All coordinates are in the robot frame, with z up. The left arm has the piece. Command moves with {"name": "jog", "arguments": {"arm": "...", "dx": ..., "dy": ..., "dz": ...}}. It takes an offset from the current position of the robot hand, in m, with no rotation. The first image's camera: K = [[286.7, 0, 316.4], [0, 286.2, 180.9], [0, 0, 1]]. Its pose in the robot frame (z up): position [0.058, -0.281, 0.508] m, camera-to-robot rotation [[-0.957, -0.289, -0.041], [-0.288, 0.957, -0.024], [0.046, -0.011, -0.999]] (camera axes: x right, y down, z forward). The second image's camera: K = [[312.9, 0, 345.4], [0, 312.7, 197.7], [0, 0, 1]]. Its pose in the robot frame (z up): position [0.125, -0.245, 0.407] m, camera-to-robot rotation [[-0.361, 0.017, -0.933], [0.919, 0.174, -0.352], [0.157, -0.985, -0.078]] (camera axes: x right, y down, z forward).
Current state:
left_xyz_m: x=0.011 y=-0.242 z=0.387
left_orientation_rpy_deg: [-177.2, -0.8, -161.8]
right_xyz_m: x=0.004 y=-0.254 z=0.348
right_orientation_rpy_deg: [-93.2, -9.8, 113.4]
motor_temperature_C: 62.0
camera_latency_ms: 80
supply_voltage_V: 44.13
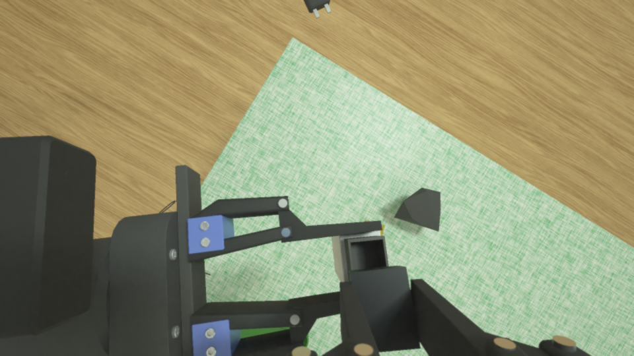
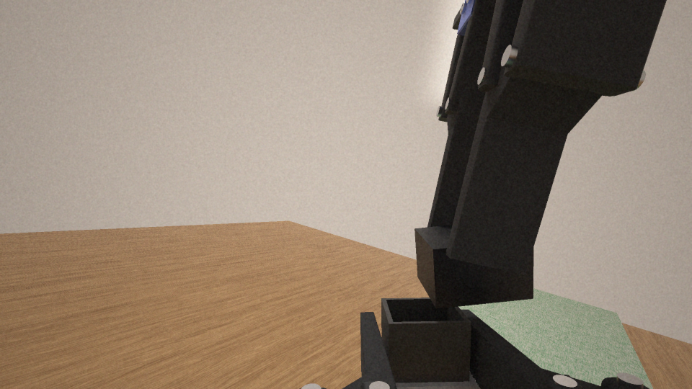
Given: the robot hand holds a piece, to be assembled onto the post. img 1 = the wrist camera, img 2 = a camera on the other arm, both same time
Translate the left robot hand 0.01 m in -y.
{"name": "jog", "arguments": {"arm": "left", "dx": 0.000, "dy": -0.010, "dz": 0.000}}
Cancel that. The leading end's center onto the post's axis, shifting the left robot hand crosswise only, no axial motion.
{"name": "jog", "arguments": {"arm": "left", "dx": 0.006, "dy": -0.015, "dz": -0.003}}
